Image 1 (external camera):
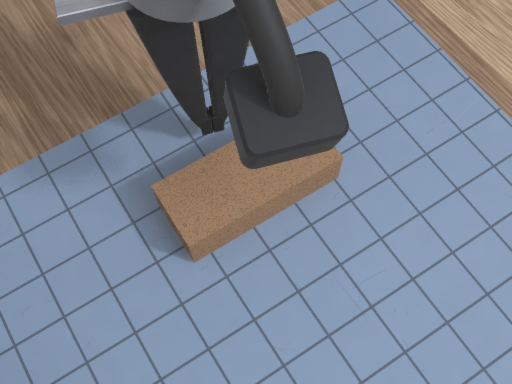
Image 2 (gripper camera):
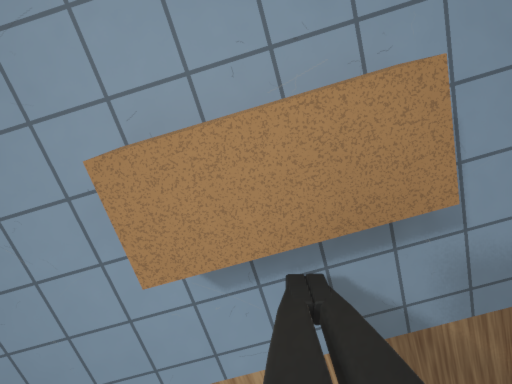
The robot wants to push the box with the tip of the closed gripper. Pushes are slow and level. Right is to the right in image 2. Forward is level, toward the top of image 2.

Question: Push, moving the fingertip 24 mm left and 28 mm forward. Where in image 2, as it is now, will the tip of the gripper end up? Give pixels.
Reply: (239, 213)

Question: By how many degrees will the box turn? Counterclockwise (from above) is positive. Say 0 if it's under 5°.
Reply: -20

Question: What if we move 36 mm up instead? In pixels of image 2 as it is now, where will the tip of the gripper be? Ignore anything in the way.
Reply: (329, 364)

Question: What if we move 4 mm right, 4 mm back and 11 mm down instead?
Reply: (308, 276)
